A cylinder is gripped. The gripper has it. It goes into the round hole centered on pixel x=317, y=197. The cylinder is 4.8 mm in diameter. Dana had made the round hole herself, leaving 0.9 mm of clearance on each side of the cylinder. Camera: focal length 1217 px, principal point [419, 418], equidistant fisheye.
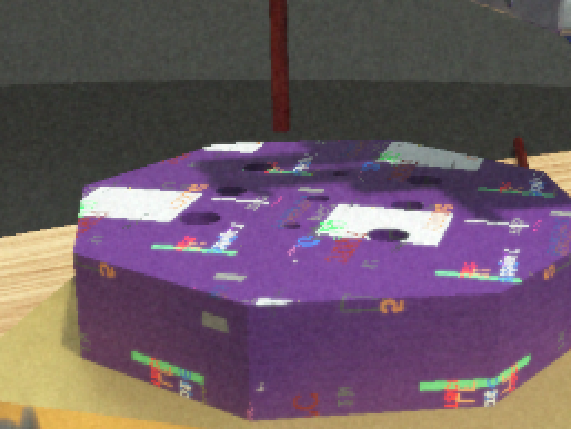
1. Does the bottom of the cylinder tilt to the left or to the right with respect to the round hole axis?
right
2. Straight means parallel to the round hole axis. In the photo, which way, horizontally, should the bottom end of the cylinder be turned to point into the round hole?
Left
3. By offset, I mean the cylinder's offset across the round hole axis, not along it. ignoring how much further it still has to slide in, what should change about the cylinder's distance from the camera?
make it farther
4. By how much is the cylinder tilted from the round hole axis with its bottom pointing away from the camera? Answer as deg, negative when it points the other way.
-2
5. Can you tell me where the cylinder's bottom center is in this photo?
[281, 130]
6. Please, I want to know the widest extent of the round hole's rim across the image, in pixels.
23
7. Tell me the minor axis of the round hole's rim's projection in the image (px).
7
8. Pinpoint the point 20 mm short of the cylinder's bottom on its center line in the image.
[279, 58]
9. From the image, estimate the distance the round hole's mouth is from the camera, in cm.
34.5 cm
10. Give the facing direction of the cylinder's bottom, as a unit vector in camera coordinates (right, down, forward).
[0.00, 0.90, 0.43]
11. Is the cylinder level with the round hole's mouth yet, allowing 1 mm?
no
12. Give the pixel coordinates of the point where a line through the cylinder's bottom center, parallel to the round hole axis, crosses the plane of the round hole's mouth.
[281, 201]
